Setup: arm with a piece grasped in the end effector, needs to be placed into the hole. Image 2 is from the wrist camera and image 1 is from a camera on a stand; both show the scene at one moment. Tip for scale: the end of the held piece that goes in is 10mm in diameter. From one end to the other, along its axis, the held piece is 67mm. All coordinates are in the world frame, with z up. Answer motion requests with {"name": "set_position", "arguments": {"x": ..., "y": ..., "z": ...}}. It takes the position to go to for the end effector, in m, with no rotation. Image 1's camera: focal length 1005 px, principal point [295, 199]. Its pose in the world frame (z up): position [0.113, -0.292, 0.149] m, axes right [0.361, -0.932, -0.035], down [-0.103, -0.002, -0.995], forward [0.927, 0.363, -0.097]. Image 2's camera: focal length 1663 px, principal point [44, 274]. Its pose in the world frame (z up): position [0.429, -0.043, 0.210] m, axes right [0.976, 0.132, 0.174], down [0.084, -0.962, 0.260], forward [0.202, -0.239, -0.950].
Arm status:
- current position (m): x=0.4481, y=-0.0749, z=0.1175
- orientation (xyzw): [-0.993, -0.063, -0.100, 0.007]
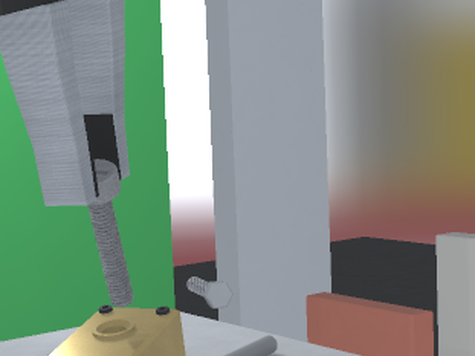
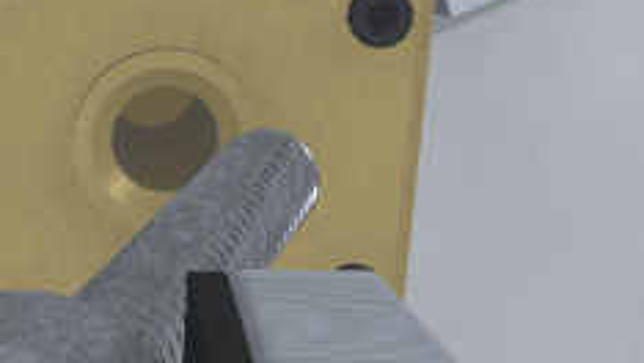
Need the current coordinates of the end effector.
x=0.4481, y=-0.0749, z=0.1175
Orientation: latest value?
[-0.993, -0.063, -0.100, 0.007]
